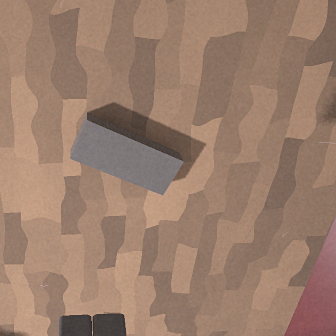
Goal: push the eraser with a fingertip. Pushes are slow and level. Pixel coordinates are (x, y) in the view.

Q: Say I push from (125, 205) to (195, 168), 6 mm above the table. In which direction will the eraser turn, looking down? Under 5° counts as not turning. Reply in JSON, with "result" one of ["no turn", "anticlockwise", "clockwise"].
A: {"result": "anticlockwise"}
